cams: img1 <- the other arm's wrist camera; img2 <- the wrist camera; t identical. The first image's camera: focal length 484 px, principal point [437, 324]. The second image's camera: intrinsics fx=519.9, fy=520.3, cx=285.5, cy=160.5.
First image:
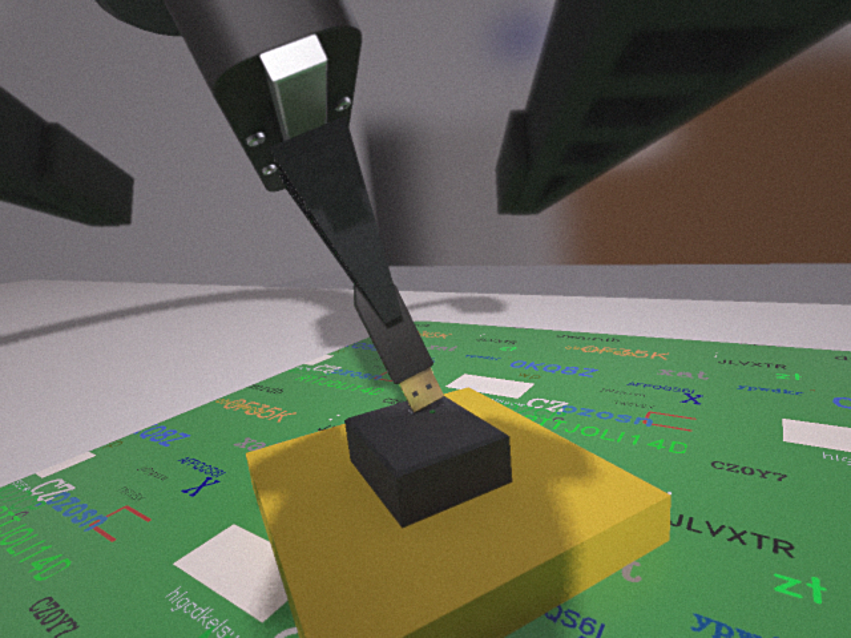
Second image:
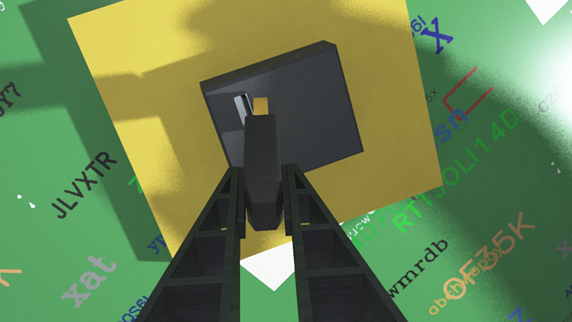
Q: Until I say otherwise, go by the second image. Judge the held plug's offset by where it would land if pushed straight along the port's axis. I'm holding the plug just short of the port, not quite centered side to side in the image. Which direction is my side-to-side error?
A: Rightward.
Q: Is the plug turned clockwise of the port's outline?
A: Yes.
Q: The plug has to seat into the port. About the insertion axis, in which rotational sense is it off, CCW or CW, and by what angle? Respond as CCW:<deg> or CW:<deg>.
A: CW:12.8
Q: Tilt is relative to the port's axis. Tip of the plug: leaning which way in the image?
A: Right
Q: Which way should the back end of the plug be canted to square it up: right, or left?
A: It should be canted right.
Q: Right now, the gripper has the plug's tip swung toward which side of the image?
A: Right
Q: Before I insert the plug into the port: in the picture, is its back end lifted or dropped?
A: Dropped
